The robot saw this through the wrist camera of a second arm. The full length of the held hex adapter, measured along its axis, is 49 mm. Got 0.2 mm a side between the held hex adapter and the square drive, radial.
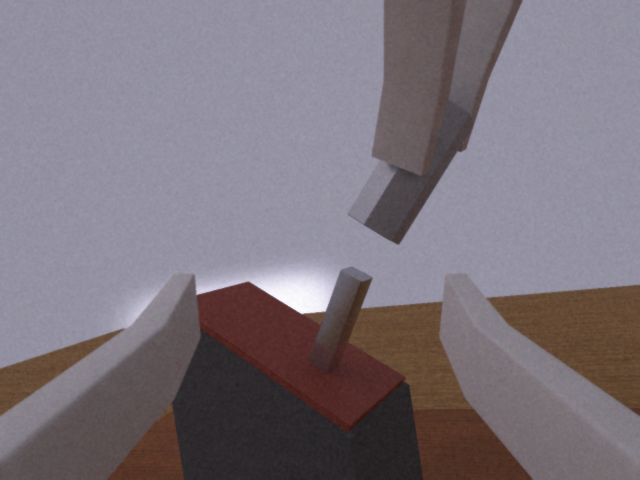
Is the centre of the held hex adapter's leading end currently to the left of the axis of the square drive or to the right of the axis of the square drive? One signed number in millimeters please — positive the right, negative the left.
0
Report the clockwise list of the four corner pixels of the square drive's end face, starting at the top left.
[339, 269], [352, 266], [373, 277], [361, 281]
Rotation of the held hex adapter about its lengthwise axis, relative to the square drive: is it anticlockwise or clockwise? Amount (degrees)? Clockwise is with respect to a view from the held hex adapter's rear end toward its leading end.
Clockwise, 29°
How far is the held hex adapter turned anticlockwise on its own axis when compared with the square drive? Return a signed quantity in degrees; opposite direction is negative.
-29
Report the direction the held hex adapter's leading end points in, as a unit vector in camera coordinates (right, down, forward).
[-0.52, 0.85, 0.10]
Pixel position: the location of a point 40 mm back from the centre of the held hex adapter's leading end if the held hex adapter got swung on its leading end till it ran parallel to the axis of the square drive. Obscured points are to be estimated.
[414, 119]
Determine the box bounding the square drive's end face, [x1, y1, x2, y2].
[339, 266, 373, 281]
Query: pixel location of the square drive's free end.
[356, 273]
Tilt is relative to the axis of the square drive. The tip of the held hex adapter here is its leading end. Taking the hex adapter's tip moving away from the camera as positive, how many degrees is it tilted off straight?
-12°
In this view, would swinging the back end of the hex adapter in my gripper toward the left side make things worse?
No
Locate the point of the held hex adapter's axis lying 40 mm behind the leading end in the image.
[434, 130]
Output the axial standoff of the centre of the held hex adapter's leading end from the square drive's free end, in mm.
18 mm
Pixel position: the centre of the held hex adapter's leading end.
[373, 229]
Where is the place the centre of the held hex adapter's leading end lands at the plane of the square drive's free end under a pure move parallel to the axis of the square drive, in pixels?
[356, 273]
